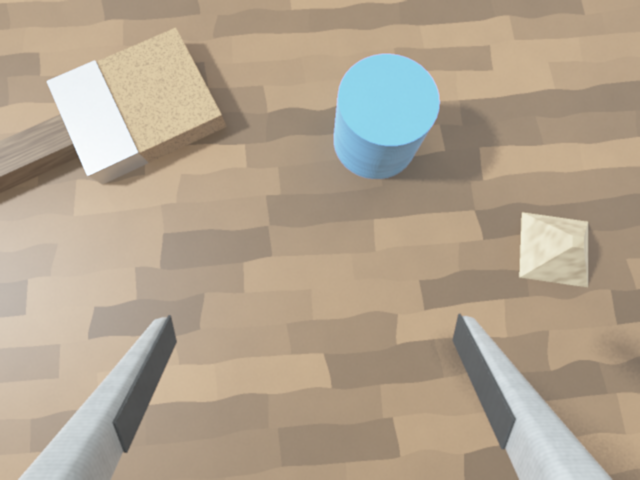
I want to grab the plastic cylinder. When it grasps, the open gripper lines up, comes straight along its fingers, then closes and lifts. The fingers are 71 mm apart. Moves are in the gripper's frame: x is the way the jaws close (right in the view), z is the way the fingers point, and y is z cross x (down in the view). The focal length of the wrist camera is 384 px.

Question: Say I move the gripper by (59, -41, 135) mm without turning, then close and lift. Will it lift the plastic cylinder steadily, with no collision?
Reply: No.
